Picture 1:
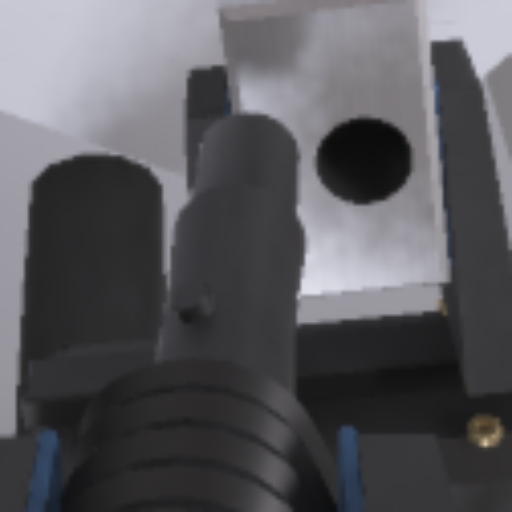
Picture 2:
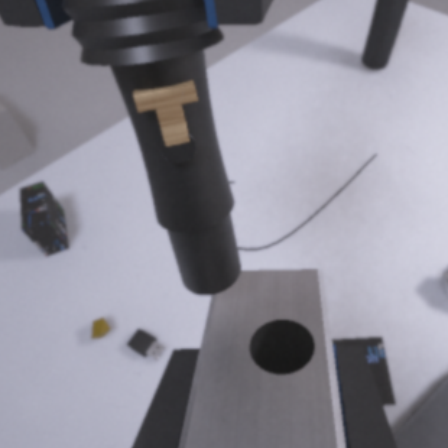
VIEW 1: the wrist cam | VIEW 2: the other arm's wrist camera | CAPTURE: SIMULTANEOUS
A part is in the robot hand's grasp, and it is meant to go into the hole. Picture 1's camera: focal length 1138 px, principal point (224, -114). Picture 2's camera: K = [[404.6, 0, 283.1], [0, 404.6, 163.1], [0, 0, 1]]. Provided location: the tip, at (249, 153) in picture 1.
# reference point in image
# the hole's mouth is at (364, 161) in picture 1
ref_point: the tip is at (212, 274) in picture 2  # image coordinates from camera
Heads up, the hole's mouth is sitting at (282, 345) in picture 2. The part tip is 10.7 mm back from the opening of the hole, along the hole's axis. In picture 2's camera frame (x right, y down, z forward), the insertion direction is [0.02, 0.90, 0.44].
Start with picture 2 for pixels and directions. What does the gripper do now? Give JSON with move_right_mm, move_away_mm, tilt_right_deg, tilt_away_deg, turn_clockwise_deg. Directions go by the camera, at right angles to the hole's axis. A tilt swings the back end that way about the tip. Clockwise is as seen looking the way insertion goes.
{"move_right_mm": 13.1, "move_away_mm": -11.4, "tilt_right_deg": 5, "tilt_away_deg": 2, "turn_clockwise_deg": 0}
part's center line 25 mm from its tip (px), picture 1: (233, 288)
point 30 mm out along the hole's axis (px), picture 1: (391, 303)
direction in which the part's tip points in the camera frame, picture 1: [0.09, -0.35, 0.93]
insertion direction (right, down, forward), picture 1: [0.02, -0.30, 0.95]
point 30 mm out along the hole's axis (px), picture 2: (278, 222)
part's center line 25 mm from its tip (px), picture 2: (187, 173)
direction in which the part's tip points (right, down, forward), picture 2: [0.10, 0.87, 0.48]
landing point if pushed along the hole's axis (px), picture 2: (217, 310)
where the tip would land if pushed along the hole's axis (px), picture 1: (249, 111)
